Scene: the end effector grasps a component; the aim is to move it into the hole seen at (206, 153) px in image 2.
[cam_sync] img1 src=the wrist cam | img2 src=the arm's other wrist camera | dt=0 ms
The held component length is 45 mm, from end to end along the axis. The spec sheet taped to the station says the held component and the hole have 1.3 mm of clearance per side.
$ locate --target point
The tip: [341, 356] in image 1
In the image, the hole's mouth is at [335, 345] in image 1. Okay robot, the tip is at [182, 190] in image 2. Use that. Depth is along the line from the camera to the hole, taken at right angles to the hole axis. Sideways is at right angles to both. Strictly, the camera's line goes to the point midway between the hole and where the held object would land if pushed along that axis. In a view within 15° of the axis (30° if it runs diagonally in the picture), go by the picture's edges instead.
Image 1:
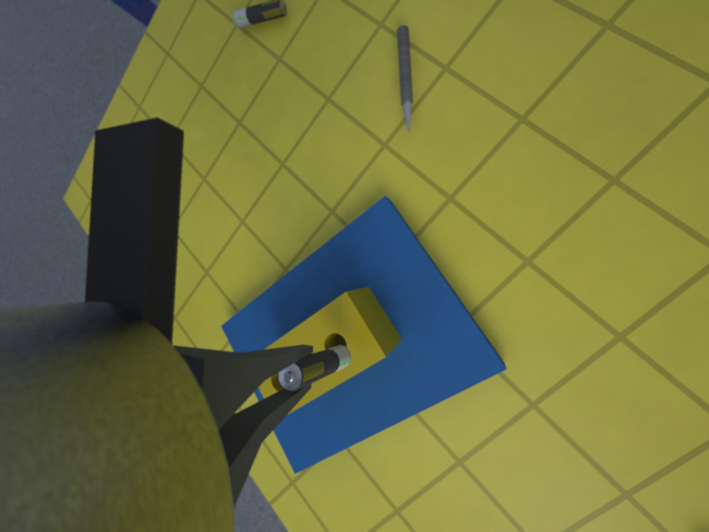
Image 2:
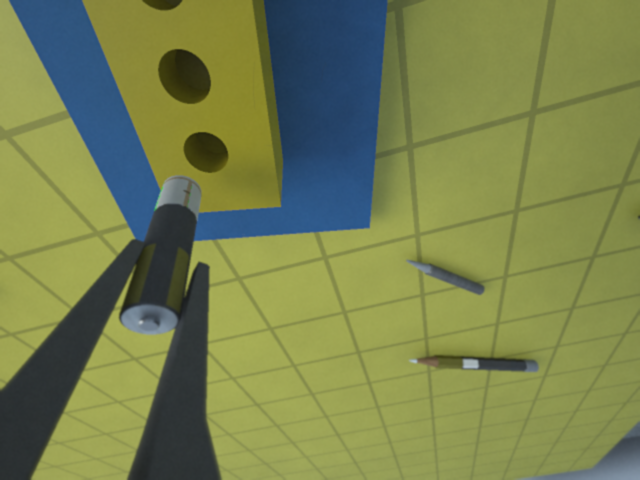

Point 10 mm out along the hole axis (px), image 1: [326, 350]
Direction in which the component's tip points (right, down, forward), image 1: [0.37, 0.12, 0.92]
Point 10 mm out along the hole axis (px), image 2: [198, 168]
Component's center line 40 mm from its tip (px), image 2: [154, 303]
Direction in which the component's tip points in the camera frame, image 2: [-0.18, -0.67, 0.72]
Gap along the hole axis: 11 mm
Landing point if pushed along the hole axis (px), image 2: [192, 172]
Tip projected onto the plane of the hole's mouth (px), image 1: [350, 350]
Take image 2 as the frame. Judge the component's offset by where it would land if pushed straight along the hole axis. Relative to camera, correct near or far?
Near
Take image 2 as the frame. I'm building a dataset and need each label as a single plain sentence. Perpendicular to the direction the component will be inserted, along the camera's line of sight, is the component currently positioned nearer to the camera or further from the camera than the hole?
It is positioned further from the camera.
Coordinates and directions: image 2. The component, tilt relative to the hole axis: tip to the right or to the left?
Left
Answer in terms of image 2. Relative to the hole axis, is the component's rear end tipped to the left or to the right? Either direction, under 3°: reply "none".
Right
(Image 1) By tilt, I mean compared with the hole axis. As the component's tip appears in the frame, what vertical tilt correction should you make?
Tip tilted up
